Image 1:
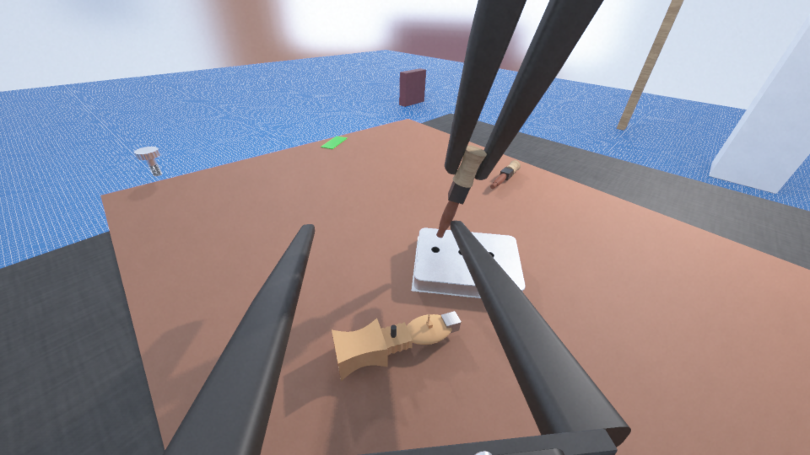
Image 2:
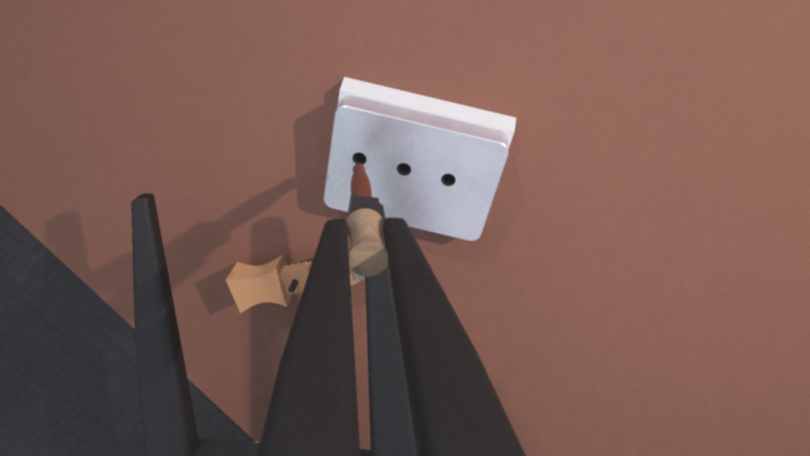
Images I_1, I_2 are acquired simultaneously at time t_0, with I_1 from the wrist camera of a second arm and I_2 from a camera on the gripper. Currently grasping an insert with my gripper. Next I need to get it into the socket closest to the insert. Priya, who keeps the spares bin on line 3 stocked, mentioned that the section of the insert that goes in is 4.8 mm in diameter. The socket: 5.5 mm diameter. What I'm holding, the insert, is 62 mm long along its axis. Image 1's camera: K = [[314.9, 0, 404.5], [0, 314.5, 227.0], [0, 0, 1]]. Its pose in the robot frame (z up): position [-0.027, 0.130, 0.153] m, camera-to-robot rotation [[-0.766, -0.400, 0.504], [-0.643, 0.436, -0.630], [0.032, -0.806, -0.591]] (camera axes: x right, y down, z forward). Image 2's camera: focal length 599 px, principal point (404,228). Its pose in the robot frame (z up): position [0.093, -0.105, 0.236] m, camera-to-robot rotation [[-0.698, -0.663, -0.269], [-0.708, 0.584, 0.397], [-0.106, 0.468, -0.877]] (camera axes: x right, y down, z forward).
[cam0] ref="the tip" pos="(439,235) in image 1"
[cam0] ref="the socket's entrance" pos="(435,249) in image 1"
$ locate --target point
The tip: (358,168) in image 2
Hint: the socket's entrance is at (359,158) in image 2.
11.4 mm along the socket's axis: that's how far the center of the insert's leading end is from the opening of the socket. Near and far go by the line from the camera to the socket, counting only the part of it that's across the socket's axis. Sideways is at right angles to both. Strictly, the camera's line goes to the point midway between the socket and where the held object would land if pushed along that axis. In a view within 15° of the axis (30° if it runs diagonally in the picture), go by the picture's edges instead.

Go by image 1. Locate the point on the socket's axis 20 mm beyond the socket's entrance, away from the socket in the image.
(438,228)
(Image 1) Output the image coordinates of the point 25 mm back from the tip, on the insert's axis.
(452,205)
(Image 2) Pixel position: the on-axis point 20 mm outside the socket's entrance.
(349,184)
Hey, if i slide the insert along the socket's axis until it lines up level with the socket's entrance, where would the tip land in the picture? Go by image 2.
(364,154)
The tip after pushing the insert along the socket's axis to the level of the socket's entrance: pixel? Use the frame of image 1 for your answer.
(438,247)
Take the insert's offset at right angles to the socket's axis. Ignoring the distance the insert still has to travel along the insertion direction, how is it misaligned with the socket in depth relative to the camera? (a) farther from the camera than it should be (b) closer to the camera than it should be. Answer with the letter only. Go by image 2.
b
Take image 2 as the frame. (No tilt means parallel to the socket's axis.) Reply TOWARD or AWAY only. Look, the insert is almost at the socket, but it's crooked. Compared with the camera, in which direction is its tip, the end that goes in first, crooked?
AWAY
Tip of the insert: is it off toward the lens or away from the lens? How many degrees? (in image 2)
Away from the lens, 9°
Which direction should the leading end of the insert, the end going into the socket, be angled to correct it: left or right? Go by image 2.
right
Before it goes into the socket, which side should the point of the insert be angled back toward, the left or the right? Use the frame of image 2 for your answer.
It should be angled back toward the right.
